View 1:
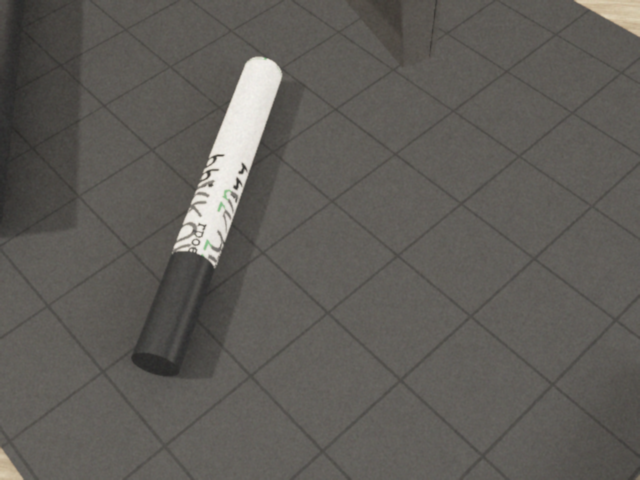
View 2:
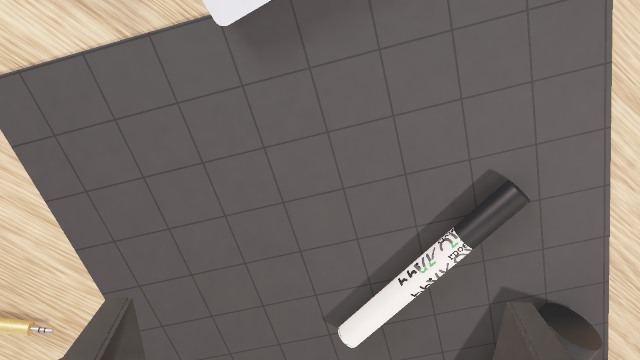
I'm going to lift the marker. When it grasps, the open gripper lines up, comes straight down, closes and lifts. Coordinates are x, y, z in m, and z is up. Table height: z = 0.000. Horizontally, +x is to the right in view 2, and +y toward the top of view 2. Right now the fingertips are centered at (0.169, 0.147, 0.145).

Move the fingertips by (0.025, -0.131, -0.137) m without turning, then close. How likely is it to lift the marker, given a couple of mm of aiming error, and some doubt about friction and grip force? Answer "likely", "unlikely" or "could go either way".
could go either way
